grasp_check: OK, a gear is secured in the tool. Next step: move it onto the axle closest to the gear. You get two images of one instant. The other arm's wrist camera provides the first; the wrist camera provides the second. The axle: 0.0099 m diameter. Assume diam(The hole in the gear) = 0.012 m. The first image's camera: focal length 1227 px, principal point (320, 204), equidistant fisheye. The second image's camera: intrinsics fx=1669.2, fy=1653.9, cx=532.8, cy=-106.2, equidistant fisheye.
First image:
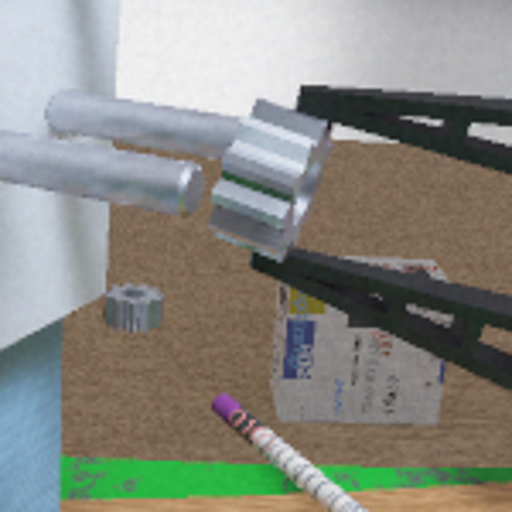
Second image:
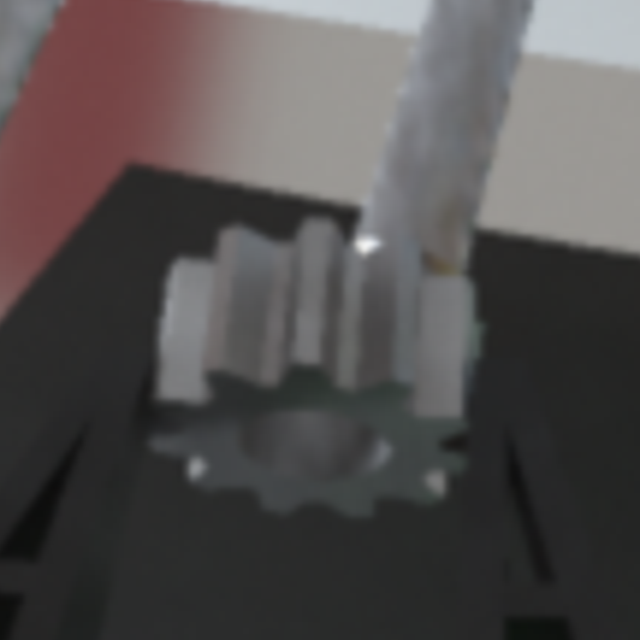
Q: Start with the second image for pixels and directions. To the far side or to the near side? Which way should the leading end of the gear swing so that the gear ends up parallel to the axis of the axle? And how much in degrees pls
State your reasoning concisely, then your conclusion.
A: If it were straight, the gear would be seen about 66° from end-on
It's seen about 58° from end-on
Its back end leans 66 - 58 = 8° to the near side, so its leading end points to the far side
Answer: 8° to the near side

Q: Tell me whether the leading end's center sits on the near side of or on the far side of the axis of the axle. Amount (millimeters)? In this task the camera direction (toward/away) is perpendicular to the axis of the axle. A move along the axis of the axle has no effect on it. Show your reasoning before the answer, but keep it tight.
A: The second image: leading end at (324, 310), axle at (402, 279)
The first image: leading end at (238, 166), axle at (194, 191)
Let g be the gap along the axis, d the offset away from the second image's camera, and s the offset to the right in the second image
s ≈ -5.6 mm
In the second image it looks 4.3 mm out along the axis: 0.9 g + 0.43 d + 0.01 s = 4.3
In the first image it looks 7.0 mm out along the axis: 0.91 g - 0.41 d + 0.02 s = 7.0
Solving: g = 6.4 mm, d = -3.2 mm
Answer: 3.2 mm to the near side

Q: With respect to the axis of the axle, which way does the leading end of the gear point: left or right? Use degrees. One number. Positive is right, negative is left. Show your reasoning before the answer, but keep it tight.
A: Leading end at (324, 310)
10 mm back along its center line: (314, 413)
If it were straight, that would be at (291, 415)
The difference has a component of 21.8 px right
At about 12.47 px/mm, that's 21.8 / 12.47 = 1.7 mm
Its back end leans asin(1.7 / 10) = 10° that way, so its leading end points left
Answer: -10
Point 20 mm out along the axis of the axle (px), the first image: (298, 210)
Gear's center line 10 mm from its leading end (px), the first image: (290, 185)
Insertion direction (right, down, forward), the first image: [-0.93, -0.17, 0.32]
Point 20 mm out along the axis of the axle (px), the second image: (342, 486)
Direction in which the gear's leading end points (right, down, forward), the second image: [0.00, -0.68, 0.73]
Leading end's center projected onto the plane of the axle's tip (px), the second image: (344, 246)
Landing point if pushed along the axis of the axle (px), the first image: (206, 161)
